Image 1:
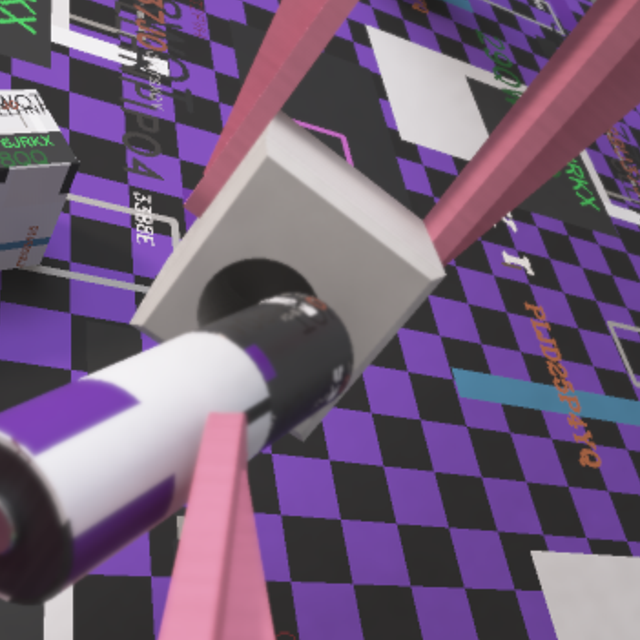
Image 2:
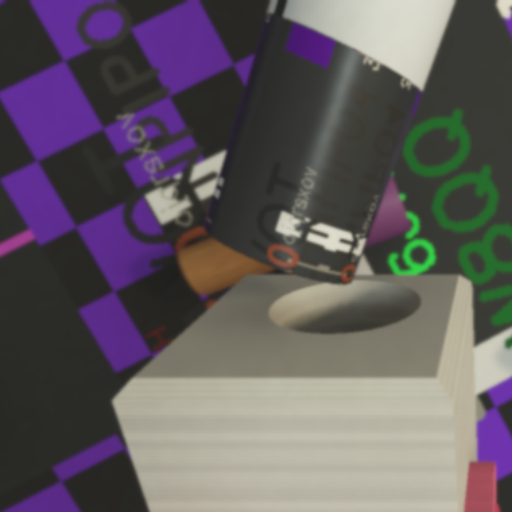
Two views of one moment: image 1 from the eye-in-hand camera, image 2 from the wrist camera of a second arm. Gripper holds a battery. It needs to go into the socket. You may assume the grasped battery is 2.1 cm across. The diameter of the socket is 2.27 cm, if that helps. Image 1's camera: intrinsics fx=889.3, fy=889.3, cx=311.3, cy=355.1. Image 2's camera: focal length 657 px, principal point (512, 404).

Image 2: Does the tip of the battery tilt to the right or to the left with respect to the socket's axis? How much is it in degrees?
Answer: 26.4° left

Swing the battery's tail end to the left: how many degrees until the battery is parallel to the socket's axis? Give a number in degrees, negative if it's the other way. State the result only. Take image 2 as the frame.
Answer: 26.4
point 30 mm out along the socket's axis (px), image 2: (318, 87)
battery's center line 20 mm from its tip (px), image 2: (326, 118)

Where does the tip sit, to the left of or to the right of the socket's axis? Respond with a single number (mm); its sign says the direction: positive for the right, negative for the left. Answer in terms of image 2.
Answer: -8.3
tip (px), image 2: (280, 256)
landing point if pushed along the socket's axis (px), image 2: (290, 309)
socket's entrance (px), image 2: (346, 304)
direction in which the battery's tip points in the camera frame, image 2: [-0.40, 0.88, 0.25]
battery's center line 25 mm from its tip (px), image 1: (222, 393)
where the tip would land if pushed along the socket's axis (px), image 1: (301, 334)

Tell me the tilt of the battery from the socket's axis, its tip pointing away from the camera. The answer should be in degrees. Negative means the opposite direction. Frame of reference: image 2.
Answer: -5.4

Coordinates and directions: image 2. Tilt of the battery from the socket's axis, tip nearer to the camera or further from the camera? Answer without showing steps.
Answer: nearer
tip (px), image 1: (300, 350)
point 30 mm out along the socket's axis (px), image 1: (245, 385)
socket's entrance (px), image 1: (259, 318)
